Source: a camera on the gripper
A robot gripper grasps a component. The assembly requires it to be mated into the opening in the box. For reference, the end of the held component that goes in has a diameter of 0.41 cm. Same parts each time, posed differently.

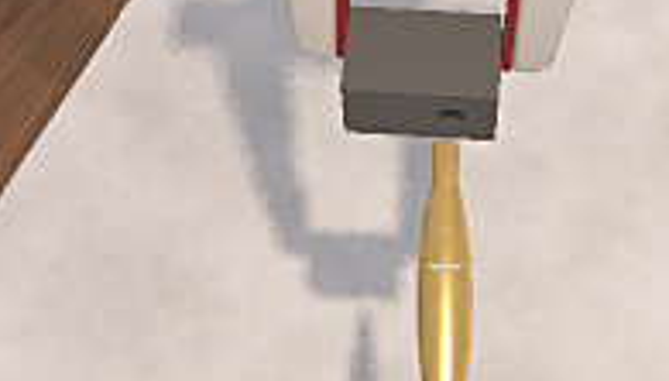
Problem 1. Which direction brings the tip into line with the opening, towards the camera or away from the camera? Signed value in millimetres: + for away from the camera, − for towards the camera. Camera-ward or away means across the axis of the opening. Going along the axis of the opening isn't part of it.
2.0
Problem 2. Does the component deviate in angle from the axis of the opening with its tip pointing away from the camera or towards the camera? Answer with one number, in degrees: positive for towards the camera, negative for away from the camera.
9
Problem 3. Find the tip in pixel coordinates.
(445, 144)
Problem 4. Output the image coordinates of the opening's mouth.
(450, 116)
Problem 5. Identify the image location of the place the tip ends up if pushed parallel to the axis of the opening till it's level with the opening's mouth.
(448, 109)
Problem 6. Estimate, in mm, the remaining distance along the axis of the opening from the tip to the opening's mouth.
6.4 mm

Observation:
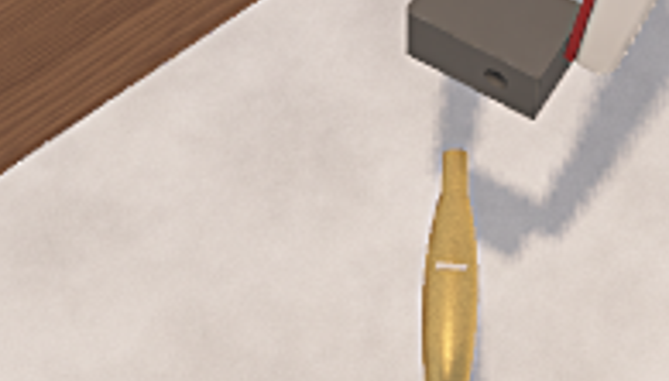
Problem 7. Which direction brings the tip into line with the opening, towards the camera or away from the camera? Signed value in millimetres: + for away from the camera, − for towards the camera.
-3.9
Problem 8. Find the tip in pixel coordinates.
(455, 154)
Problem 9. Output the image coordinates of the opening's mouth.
(496, 79)
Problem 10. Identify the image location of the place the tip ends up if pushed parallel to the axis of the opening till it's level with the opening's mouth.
(497, 94)
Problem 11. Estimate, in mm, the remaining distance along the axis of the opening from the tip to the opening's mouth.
13.1 mm

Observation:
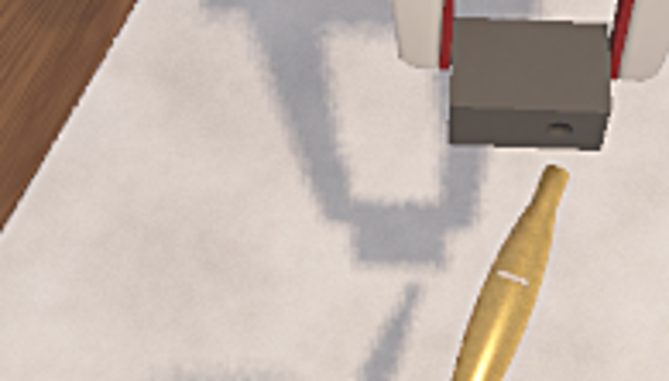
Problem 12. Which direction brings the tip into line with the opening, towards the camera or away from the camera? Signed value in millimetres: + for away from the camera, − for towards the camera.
-3.5
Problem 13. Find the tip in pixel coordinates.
(557, 172)
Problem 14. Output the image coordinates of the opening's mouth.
(559, 129)
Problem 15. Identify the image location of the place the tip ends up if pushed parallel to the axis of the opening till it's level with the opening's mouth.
(556, 140)
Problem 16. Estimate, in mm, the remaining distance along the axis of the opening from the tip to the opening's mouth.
5.6 mm

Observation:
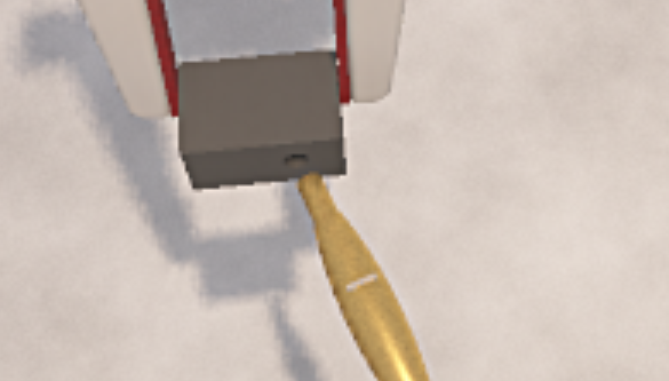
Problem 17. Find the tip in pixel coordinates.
(308, 180)
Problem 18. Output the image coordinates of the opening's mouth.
(297, 160)
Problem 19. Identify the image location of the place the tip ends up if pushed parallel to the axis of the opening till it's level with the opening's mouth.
(307, 160)
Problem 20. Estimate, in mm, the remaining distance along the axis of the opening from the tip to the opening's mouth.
3.5 mm

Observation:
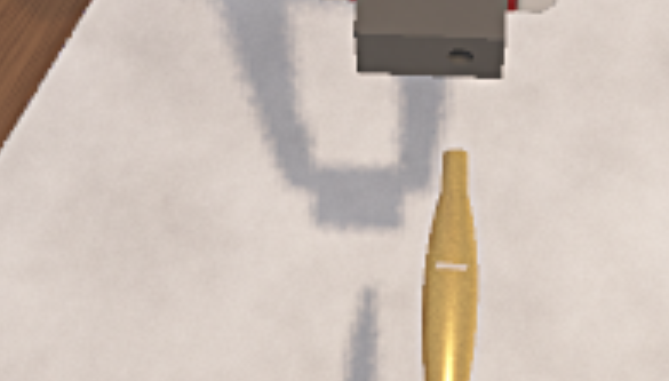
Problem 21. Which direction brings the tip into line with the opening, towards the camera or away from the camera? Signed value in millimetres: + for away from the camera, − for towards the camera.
0.0
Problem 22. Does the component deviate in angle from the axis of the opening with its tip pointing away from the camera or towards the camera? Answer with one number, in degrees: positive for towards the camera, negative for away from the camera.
0
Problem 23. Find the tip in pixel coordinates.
(455, 154)
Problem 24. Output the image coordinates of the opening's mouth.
(459, 56)
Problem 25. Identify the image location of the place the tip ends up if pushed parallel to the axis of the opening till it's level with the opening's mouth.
(459, 56)
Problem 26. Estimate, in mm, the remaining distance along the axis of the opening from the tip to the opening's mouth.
18.1 mm

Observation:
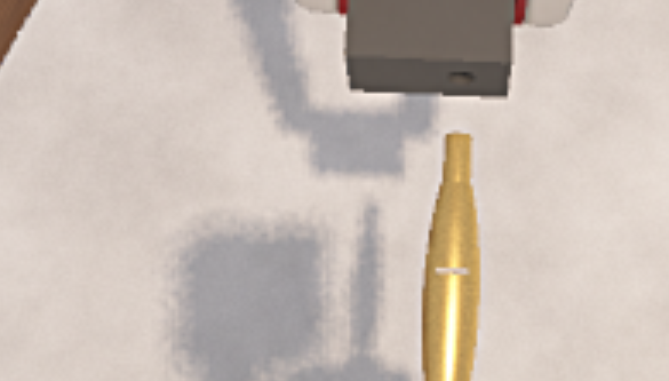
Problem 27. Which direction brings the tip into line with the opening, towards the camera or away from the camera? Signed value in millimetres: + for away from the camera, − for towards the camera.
-1.6
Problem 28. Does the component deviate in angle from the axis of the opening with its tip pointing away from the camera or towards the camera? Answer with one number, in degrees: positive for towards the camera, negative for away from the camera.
9
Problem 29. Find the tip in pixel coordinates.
(458, 136)
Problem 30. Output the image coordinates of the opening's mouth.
(461, 77)
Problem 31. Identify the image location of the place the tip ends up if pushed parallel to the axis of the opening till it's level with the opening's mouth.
(461, 82)
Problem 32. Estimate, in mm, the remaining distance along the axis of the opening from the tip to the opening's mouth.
8.7 mm
